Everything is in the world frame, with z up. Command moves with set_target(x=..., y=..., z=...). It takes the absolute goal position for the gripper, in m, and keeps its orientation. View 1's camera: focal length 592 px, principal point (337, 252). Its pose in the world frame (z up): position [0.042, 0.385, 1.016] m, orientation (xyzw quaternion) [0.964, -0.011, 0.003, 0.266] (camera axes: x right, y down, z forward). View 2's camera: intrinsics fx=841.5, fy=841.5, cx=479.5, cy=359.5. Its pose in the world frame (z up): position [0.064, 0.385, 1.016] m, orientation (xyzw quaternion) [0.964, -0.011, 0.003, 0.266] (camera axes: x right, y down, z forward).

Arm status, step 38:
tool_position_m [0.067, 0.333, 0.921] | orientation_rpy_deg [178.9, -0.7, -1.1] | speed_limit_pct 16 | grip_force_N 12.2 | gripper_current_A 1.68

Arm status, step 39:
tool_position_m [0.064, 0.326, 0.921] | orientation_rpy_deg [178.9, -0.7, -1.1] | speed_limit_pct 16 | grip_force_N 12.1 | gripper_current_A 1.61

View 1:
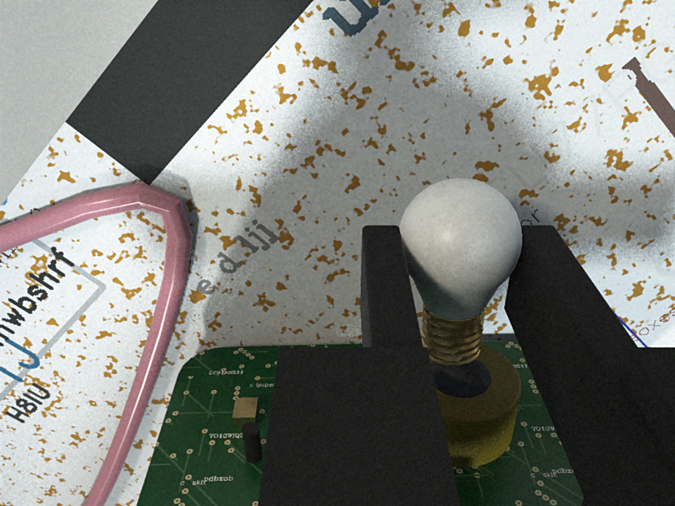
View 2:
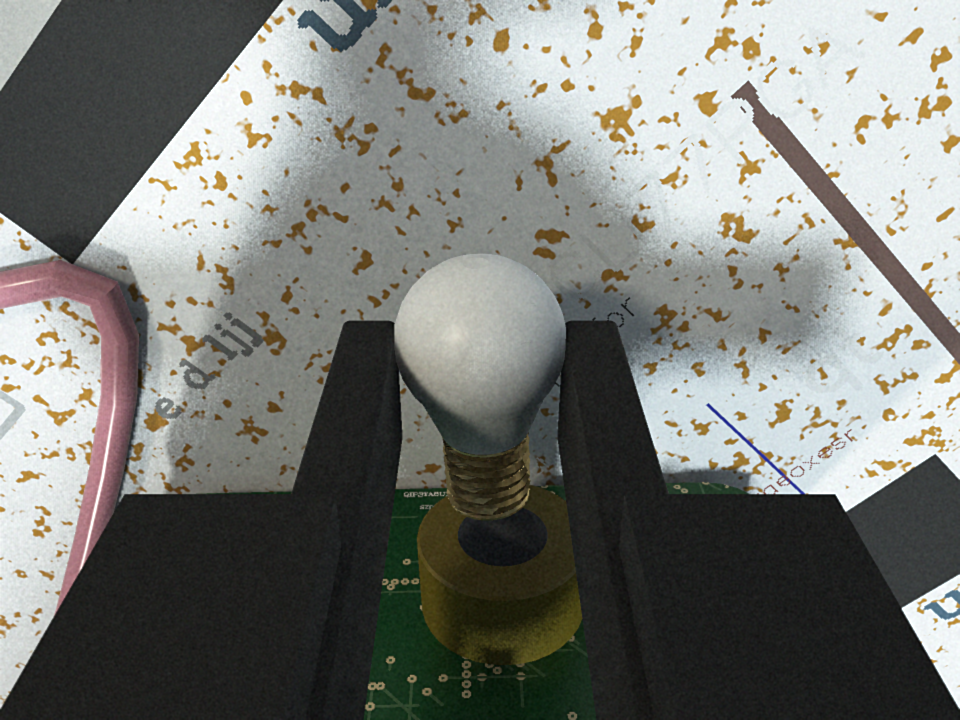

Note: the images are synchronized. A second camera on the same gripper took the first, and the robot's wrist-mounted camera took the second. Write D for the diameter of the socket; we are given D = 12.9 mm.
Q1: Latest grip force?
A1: 12.1 N

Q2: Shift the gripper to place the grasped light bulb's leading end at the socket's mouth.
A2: set_target(x=0.066, y=0.320, z=0.923)
